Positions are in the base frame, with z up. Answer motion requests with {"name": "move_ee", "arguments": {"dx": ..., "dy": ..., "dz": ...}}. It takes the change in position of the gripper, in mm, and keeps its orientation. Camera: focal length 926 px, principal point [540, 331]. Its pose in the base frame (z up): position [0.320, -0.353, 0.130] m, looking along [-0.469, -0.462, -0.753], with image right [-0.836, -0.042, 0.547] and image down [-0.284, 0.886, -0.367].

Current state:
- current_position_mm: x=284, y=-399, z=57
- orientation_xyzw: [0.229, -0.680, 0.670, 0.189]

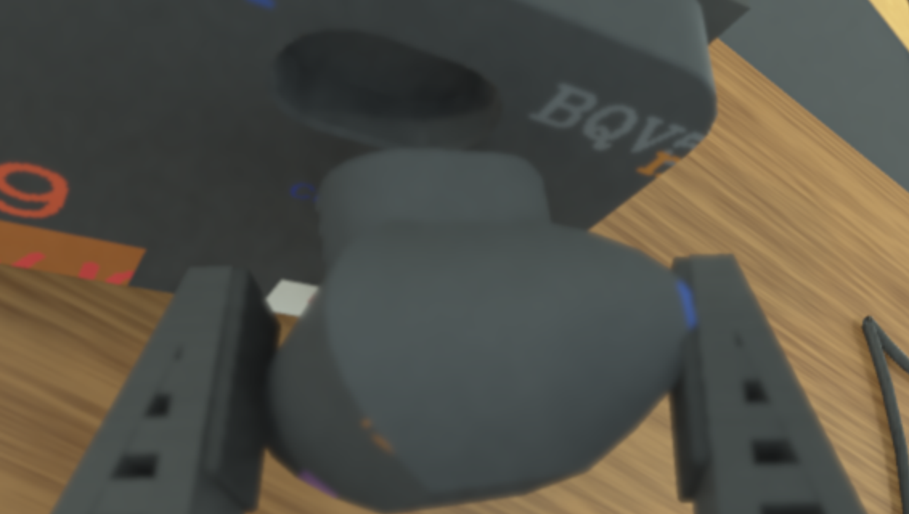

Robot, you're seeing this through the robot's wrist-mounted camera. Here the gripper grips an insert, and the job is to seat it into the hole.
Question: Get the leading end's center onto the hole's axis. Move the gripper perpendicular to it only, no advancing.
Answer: {"name": "move_ee", "arguments": {"dx": 4, "dy": 1, "dz": -1}}
